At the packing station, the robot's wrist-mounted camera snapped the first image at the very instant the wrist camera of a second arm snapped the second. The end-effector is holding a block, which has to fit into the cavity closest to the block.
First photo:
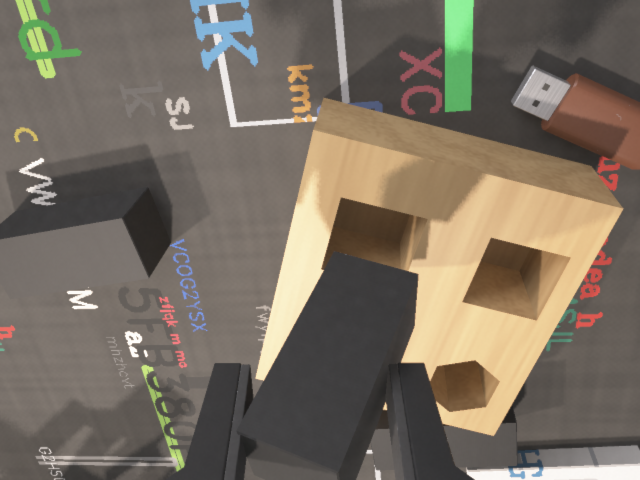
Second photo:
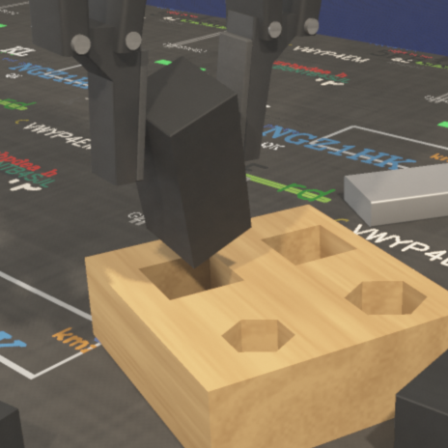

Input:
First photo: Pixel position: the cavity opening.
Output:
[372, 245]

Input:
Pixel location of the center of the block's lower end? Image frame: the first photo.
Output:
[375, 289]

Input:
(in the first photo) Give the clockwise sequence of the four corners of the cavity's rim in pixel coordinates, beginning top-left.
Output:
[340, 197], [427, 219], [401, 289], [320, 269]

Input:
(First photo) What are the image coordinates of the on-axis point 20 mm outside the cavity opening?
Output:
[370, 282]

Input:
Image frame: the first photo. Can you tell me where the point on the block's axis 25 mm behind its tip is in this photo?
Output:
[342, 361]

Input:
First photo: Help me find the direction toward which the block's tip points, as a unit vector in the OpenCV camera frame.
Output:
[0.40, -0.69, 0.60]

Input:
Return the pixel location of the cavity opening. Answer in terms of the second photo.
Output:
[190, 274]

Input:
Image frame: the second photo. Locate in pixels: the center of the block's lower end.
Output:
[199, 228]

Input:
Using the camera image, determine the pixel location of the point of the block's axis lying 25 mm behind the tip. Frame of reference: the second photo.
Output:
[189, 173]

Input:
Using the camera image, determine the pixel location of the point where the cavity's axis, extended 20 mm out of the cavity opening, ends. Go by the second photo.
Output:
[186, 218]

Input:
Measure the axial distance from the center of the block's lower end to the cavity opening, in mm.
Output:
17.2

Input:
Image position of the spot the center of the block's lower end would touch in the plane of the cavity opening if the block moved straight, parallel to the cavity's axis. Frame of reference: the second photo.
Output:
[202, 276]

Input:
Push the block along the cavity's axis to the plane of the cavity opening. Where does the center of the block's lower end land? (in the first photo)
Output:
[377, 256]

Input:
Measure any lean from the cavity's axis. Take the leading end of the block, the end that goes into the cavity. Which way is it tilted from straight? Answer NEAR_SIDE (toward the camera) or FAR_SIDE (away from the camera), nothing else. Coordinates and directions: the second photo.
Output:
FAR_SIDE

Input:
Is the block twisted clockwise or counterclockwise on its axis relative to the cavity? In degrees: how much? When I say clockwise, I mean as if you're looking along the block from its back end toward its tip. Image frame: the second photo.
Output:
13° counterclockwise

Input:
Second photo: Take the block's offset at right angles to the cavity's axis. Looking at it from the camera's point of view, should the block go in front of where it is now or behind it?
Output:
behind

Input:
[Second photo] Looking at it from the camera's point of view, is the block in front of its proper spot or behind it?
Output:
front

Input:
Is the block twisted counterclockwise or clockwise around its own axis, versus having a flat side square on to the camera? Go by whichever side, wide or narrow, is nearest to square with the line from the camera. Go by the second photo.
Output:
counterclockwise
